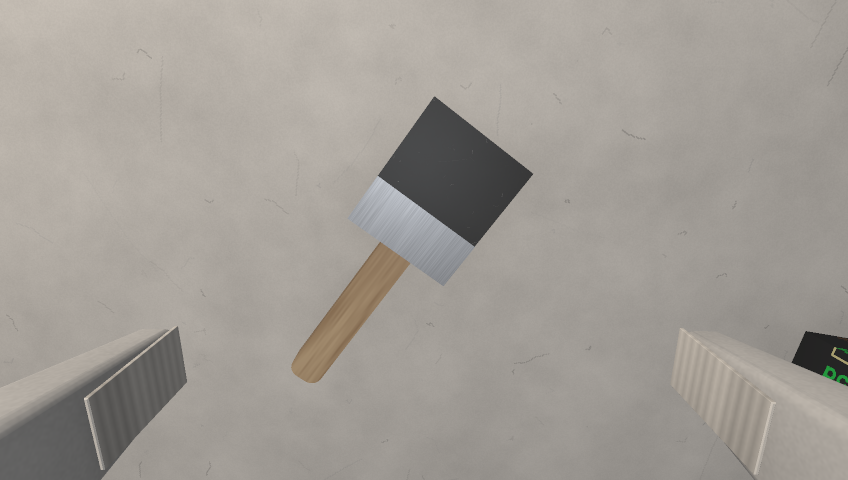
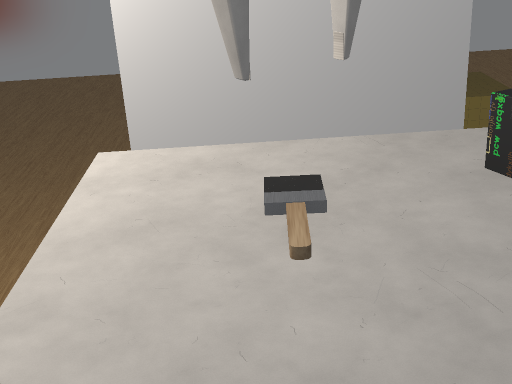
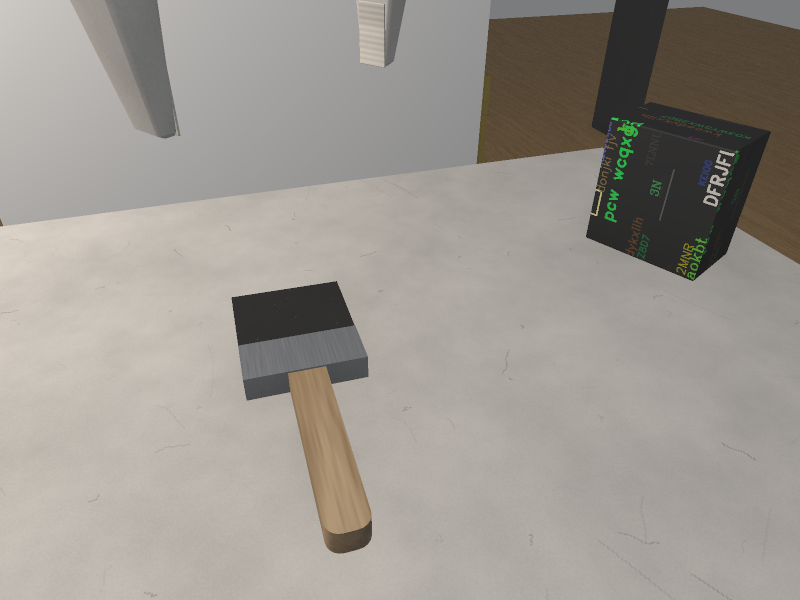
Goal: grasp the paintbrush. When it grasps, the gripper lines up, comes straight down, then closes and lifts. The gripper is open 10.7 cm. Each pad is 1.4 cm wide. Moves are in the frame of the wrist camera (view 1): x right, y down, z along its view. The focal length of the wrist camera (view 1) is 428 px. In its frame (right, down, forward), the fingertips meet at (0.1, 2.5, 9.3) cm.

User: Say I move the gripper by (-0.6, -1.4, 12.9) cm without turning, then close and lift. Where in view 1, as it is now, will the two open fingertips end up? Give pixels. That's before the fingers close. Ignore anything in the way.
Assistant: (310, 261) and (516, 262)

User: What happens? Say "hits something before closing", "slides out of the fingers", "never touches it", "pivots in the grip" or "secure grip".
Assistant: secure grip
